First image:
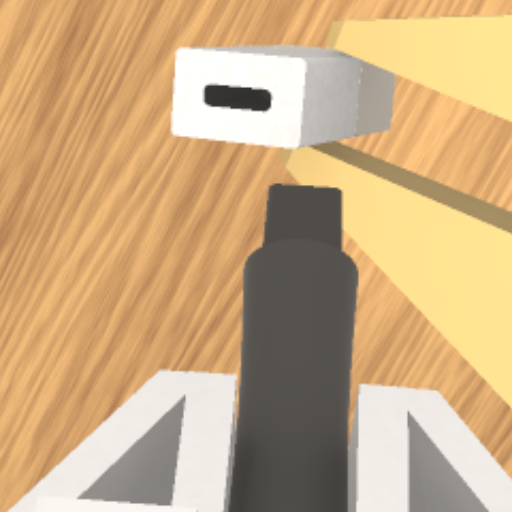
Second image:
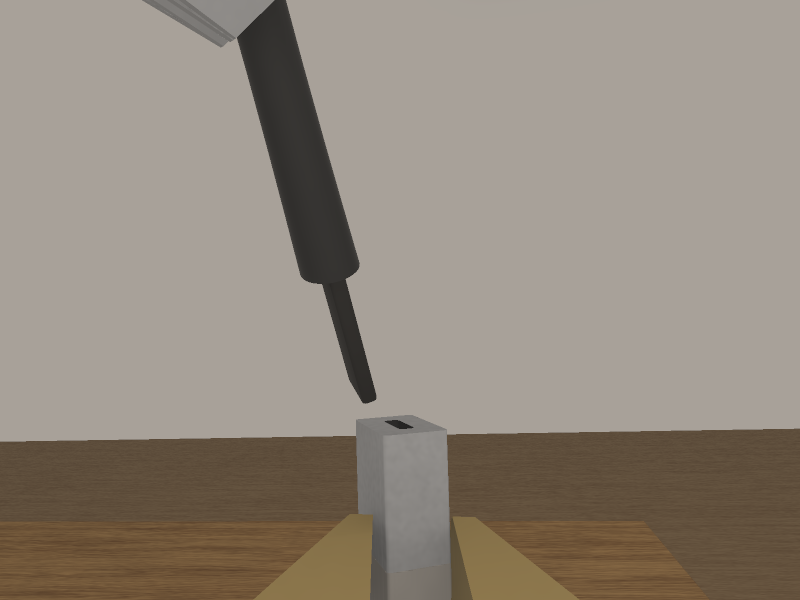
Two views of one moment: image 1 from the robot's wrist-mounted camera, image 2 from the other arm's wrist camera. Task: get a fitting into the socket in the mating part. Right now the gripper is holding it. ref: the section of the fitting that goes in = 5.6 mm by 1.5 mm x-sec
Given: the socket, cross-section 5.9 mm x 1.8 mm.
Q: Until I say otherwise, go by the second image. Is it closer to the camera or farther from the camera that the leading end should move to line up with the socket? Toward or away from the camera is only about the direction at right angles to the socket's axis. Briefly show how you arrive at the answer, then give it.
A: The second image: leading end at (362, 389), socket at (398, 424)
The first image: leading end at (305, 193), socket at (237, 97)
Let g be the gap along the axis, d the offset away from the second image's camera, and s the offset to the right in the second image
s ≈ -3.6 mm
In the second image it looks 3.4 mm out along the axis: 0.99 g + 0.17 d = 3.4
In the first image it looks -4.4 mm out along the axis: 0.39 g + 0.82 d - 0.43 s = -4.4
Solving: g = 5.1 mm, d = -9.7 mm
=> farther

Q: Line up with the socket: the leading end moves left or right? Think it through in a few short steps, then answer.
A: Leading end at (362, 389), socket at (398, 424)
Gap along the axis ≈ 5.1 mm
Pushed straight in, it lands at (364, 443)
Its miss has a component of 34.7 px left
Scale that way ≈ 9.77 px/mm
Offset = 34.7 / 9.77 = 3.6 mm
=> right

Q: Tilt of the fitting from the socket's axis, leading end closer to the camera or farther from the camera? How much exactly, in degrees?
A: farther, 25°

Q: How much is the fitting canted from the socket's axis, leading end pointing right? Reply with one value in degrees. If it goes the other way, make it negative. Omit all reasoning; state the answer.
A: 11
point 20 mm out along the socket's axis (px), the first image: (122, 109)
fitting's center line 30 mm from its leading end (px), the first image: (293, 413)
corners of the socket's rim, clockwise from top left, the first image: (204, 83), (272, 89), (270, 112), (202, 105)
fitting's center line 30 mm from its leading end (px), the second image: (272, 59)
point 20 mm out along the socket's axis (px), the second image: (393, 243)
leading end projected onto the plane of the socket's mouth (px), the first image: (328, 187)

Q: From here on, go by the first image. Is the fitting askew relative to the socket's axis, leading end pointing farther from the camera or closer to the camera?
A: farther

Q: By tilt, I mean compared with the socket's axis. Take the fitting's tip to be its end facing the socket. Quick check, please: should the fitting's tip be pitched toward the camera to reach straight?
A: Yes
